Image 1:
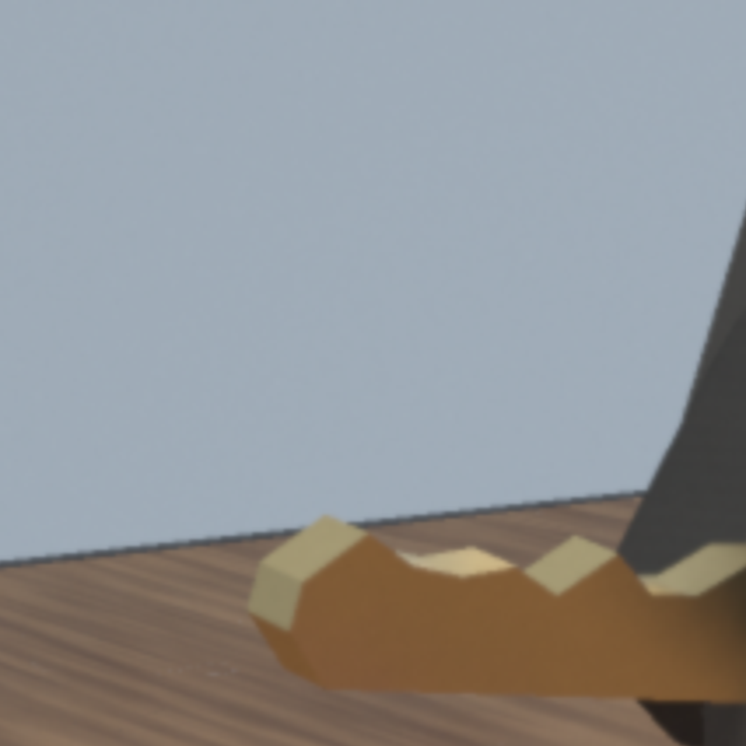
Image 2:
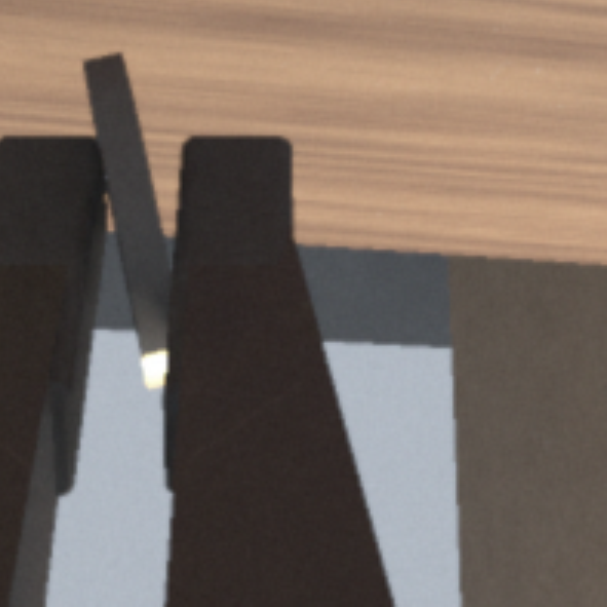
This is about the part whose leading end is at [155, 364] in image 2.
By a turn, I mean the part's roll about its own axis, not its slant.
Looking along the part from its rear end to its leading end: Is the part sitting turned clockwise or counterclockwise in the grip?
counterclockwise
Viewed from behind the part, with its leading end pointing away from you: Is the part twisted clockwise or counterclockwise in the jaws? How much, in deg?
14 deg counterclockwise
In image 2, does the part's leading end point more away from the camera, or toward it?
away
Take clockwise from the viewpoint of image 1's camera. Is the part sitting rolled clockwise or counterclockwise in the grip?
clockwise
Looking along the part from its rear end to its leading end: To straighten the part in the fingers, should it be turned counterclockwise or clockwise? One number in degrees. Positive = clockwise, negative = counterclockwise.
14
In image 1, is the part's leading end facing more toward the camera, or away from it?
toward
